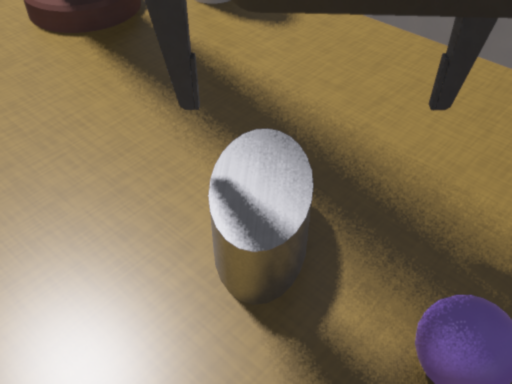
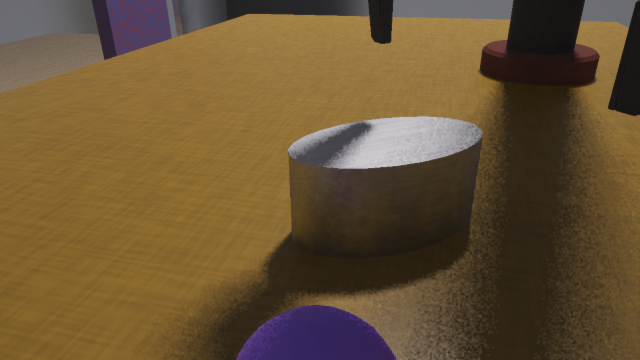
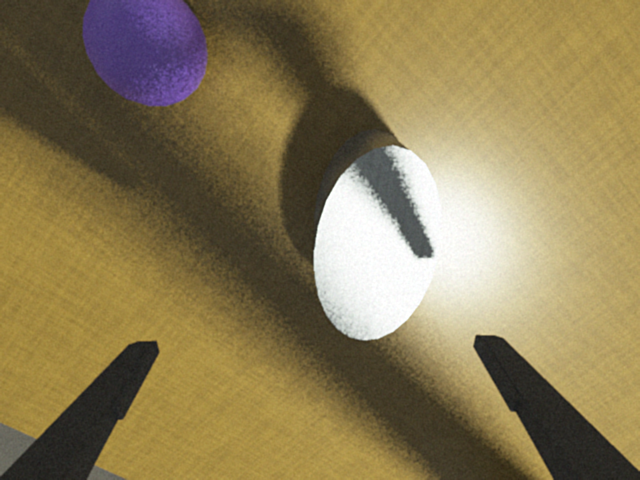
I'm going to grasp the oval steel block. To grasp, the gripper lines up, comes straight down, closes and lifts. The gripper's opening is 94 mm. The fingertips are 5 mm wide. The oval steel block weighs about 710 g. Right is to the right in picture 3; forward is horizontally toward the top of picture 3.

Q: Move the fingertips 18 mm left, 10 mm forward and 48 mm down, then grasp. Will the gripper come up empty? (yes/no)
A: yes

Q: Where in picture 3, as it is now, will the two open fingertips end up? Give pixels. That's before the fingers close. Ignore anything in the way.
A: (155, 246) and (388, 242)

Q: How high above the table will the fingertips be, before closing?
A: 16 mm
